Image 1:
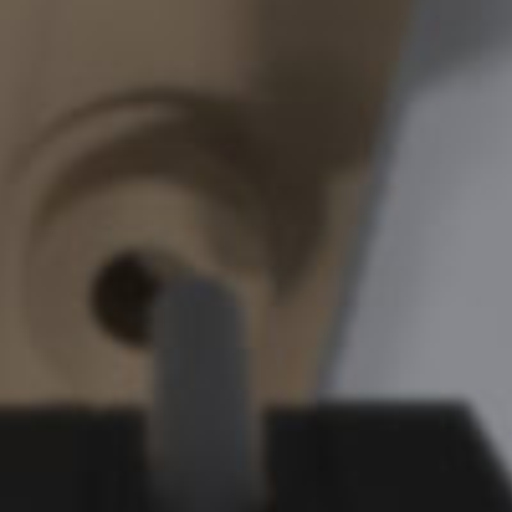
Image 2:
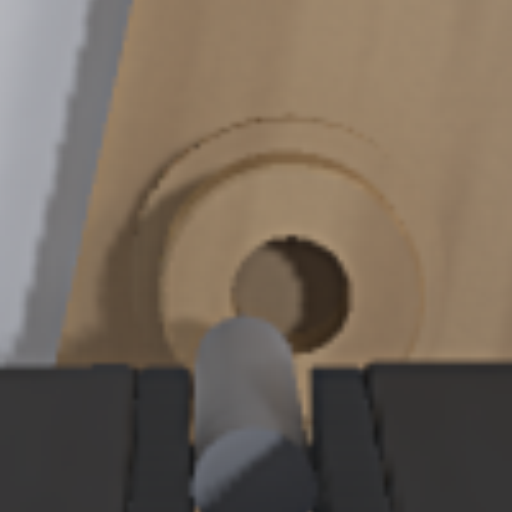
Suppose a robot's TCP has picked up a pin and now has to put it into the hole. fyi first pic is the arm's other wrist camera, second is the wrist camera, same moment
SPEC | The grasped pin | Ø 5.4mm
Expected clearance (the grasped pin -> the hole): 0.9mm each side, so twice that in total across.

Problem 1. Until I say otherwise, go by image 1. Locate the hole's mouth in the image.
(146, 298)
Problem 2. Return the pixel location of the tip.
(196, 317)
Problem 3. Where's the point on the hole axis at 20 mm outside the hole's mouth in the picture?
(147, 446)
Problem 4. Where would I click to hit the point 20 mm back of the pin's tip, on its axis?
(205, 479)
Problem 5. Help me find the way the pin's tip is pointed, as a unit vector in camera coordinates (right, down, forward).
[0.11, -0.32, 0.94]
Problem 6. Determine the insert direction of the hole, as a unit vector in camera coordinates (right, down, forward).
[0.11, -0.32, 0.94]
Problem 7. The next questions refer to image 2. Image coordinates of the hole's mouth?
(291, 295)
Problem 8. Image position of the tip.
(244, 363)
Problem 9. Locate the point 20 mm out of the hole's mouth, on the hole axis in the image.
(304, 355)
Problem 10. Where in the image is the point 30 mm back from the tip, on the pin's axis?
(254, 486)
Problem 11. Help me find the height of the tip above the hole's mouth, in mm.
8 mm
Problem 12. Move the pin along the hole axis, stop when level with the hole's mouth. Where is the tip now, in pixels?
(242, 337)
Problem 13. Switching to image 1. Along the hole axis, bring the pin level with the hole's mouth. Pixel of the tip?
(194, 261)
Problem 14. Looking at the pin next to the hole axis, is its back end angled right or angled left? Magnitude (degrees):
0.0 degrees
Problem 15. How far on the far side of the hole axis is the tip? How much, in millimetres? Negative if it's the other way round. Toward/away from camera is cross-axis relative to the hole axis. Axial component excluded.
-2
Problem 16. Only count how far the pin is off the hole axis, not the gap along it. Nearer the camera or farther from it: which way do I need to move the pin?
Farther from it.
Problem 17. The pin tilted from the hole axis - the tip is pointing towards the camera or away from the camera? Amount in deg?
0.0 degrees
